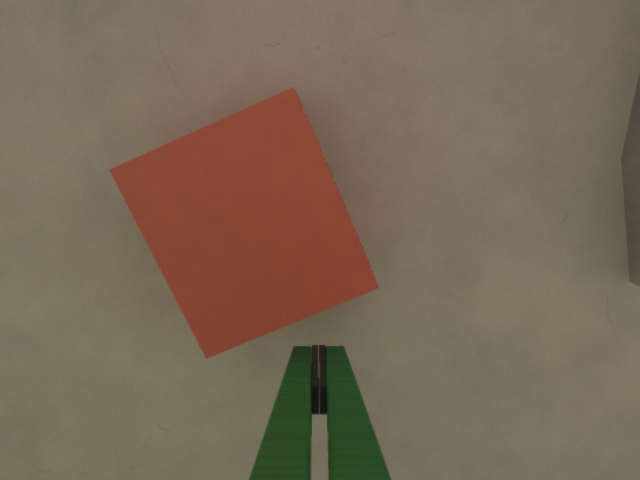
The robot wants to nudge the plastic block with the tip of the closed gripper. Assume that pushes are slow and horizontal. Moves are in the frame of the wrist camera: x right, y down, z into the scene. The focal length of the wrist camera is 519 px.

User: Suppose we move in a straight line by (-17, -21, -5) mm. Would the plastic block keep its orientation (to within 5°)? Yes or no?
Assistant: No
